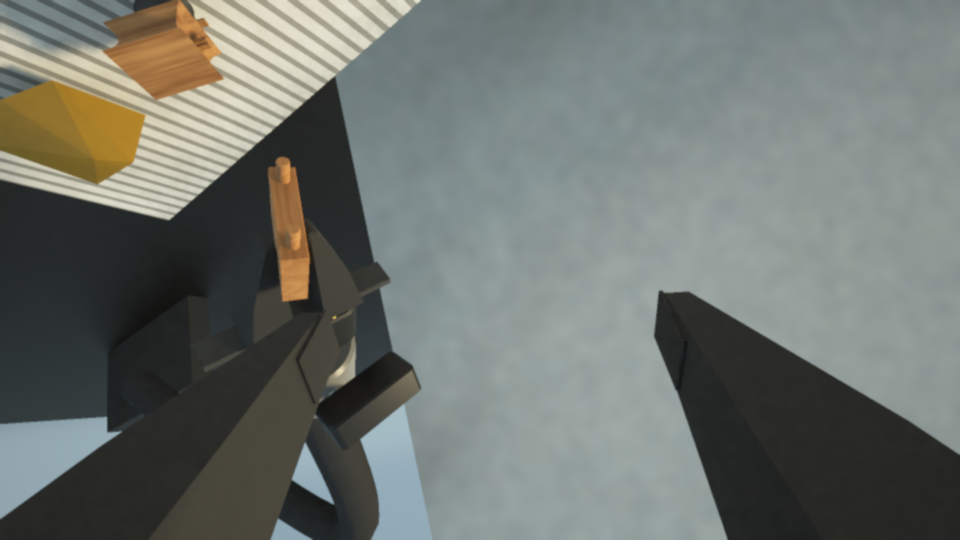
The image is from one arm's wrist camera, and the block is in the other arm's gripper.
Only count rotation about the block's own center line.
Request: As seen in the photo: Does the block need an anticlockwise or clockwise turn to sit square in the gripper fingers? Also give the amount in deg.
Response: Anticlockwise, 19.5°
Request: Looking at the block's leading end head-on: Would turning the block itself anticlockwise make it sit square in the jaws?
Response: Yes
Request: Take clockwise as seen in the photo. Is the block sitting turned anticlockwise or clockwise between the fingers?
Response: Clockwise
